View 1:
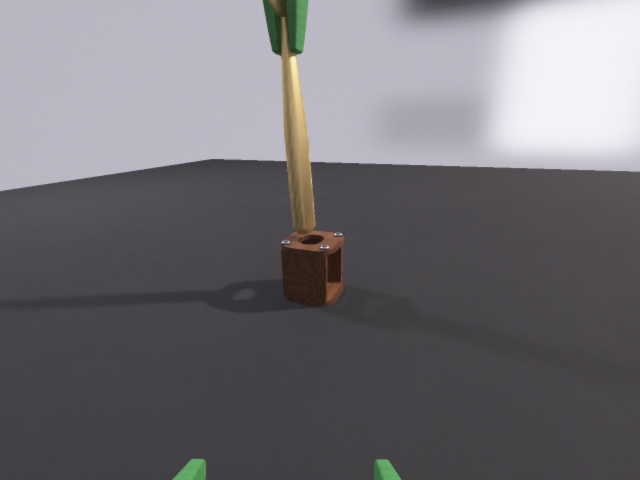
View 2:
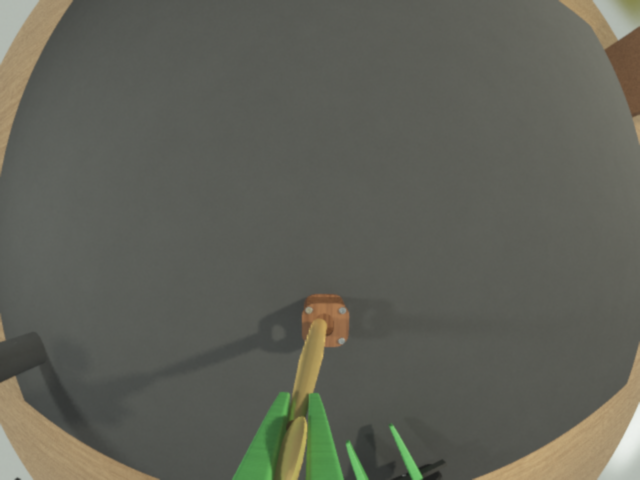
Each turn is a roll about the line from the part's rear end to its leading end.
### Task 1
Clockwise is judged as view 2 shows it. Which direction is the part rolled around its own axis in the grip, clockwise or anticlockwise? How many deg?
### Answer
22.4° clockwise
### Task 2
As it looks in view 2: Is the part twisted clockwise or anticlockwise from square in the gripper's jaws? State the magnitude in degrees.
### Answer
22.4° clockwise
